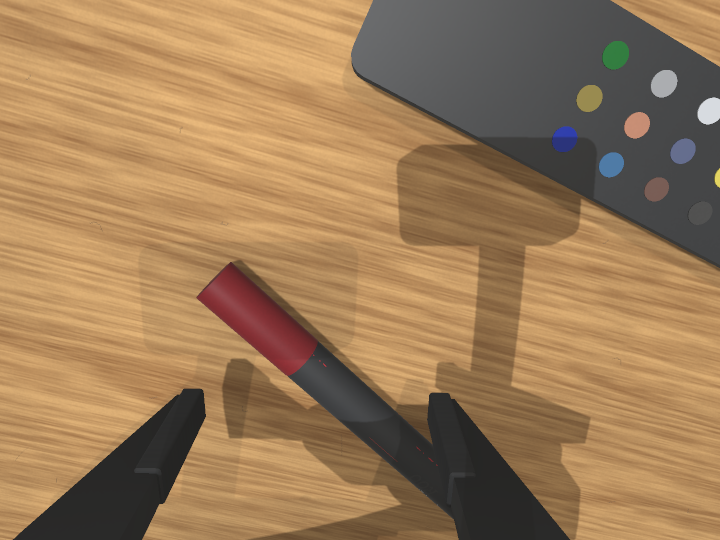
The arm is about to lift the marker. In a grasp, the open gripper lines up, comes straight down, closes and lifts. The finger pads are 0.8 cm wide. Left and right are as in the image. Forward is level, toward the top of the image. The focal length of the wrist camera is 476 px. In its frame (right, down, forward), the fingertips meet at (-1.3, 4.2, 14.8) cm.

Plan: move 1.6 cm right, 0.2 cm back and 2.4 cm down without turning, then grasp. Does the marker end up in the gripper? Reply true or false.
true

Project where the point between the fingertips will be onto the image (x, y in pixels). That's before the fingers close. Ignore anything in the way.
(365, 369)

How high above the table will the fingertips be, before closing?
0.6 cm
